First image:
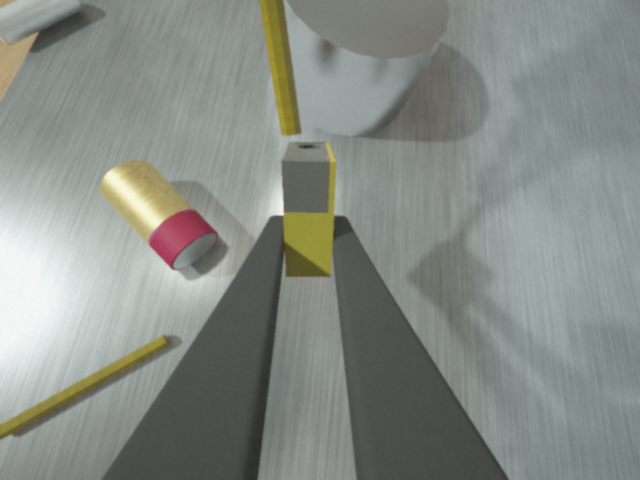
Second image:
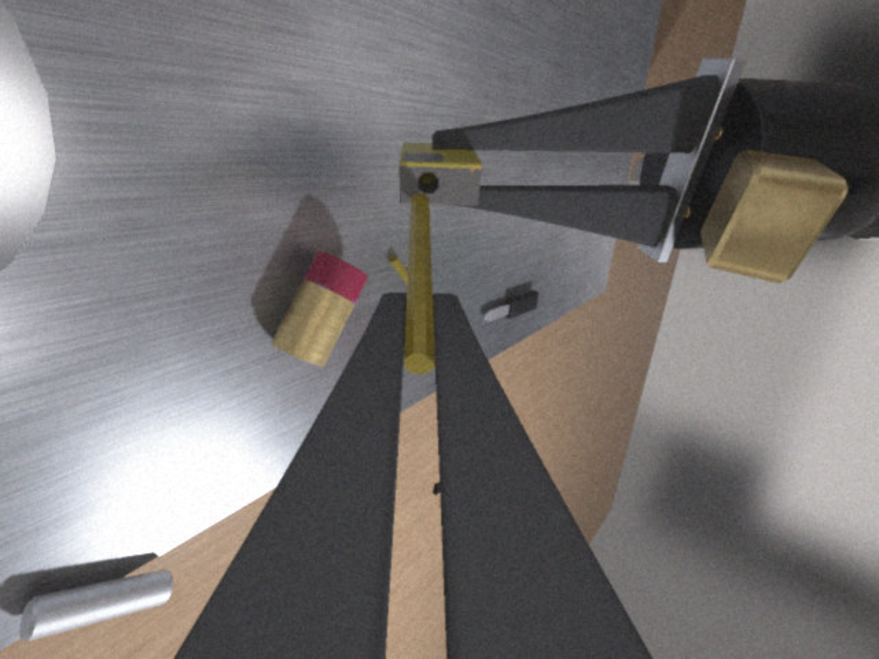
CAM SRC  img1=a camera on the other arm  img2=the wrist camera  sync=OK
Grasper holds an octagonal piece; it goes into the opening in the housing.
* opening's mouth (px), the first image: (309,146)
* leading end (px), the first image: (291,134)
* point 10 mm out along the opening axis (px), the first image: (310,114)
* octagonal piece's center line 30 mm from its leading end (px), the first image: (275,26)
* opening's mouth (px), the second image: (428,183)
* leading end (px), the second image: (420,202)
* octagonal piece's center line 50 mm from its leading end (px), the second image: (419,278)
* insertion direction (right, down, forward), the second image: [-0.04, -0.57, 0.82]
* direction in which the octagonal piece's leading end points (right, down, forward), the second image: [-0.04, -0.67, 0.74]
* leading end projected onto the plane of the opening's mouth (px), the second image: (420,199)
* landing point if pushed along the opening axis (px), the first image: (292,145)
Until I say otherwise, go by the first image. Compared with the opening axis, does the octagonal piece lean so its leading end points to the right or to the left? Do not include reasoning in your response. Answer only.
right
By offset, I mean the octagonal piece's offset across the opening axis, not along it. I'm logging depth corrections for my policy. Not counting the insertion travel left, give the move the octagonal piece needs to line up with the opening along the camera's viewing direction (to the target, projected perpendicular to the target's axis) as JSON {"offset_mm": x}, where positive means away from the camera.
{"offset_mm": -3.2}
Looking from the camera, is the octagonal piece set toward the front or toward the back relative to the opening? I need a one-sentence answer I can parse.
It is set toward the back.
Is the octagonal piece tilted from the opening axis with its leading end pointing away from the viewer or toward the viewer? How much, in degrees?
0°
